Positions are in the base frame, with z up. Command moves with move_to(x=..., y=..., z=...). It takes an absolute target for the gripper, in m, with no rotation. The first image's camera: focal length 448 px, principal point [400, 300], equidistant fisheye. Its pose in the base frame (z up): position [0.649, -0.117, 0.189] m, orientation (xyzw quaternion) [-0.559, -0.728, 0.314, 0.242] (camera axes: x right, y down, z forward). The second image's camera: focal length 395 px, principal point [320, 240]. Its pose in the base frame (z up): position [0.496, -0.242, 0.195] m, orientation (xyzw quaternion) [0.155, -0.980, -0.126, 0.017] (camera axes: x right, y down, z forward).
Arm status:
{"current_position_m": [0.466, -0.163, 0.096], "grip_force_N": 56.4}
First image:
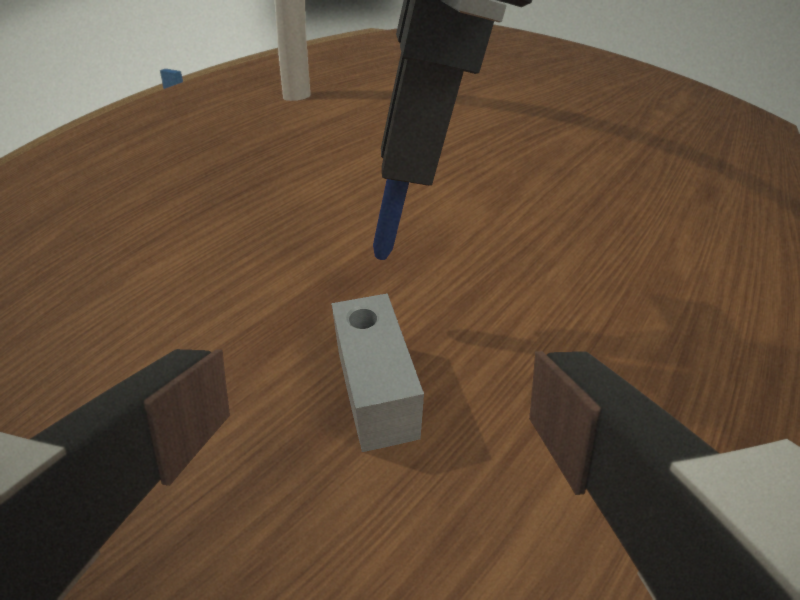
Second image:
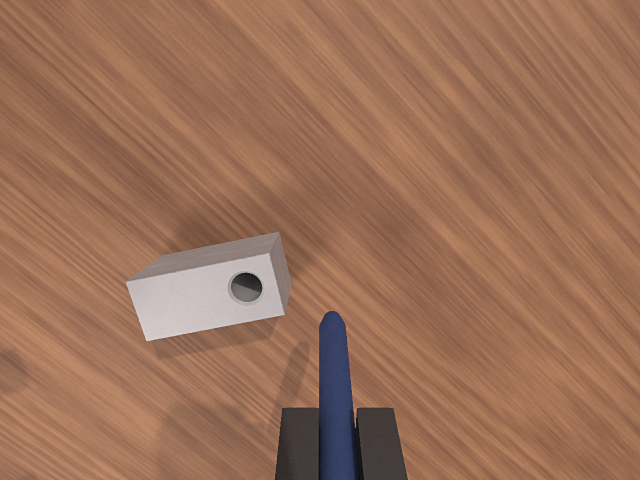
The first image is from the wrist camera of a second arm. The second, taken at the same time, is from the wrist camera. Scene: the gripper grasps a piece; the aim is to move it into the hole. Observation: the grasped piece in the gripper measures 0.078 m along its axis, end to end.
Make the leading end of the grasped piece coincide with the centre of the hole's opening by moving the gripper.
move_to(x=0.504, y=-0.161, z=0.088)
